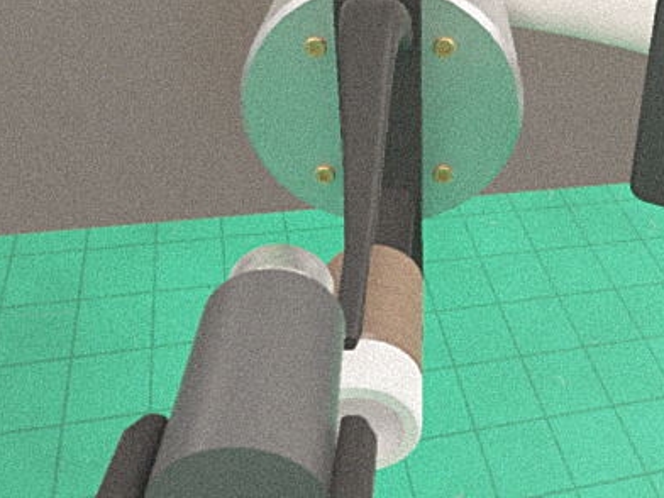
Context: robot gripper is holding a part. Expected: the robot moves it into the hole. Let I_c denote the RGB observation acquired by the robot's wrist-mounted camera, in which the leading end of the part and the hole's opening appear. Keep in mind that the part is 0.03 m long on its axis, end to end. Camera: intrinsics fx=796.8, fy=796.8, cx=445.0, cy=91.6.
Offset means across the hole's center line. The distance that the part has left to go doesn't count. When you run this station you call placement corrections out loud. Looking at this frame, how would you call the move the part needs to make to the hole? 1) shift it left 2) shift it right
2
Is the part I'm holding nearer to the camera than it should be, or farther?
It's nearer than it should be.
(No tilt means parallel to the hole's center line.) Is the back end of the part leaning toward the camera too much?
Yes
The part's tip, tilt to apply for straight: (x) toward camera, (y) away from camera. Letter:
x
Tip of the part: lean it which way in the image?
Right
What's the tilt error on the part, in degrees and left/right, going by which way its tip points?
2° left
